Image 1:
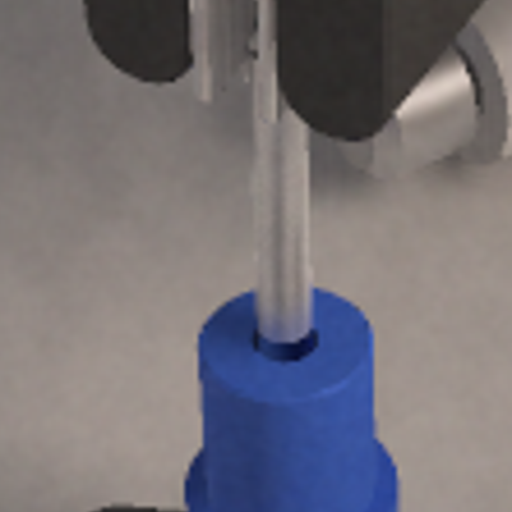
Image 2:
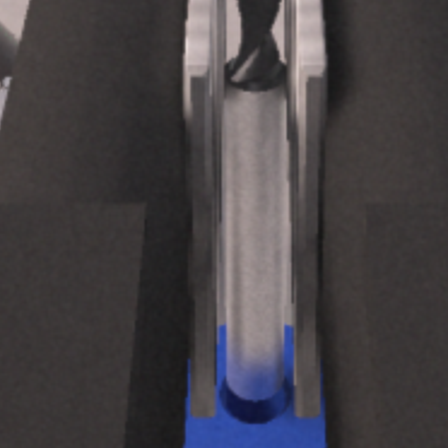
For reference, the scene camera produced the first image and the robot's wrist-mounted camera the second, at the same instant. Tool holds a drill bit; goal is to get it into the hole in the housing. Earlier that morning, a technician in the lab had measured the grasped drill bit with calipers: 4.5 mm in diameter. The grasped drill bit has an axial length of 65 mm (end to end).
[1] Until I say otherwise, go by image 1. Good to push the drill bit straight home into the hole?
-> Yes. It's lined up and straight, so guide it straight in.
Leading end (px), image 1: (284, 329)
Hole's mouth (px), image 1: (285, 339)
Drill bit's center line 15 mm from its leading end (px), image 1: (280, 188)
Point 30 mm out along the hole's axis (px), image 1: (273, 45)
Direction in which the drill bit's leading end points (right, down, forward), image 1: [0.06, 0.66, 0.75]
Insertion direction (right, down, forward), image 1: [0.07, 0.66, 0.75]
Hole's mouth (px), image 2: (255, 393)
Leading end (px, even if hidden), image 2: (255, 379)
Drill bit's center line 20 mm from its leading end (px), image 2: (255, 171)
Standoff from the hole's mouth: 1 mm
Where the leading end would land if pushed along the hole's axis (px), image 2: (255, 392)
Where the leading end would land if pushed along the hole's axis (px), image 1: (284, 340)
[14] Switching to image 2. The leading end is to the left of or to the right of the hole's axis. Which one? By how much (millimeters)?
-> 0 mm
